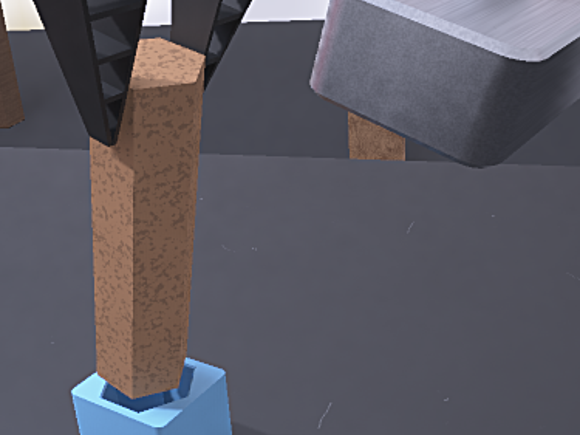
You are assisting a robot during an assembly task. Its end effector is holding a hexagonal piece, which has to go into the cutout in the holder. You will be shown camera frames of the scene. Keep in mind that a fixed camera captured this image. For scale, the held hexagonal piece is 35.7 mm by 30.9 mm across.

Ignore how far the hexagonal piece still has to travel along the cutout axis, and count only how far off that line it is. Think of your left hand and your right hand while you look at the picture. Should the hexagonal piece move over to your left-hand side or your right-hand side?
It should move over to the right-hand side.
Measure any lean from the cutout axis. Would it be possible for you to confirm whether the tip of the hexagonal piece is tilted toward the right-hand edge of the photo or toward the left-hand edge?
It is tilted toward the left-hand edge.
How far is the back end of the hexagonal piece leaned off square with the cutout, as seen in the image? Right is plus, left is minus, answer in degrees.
7°
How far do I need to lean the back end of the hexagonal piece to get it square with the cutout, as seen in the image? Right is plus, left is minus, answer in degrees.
-7°
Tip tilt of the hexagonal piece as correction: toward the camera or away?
As correction, the tip should be tilted 14° toward the camera.
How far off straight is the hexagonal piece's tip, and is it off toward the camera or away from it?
14°, away from the camera
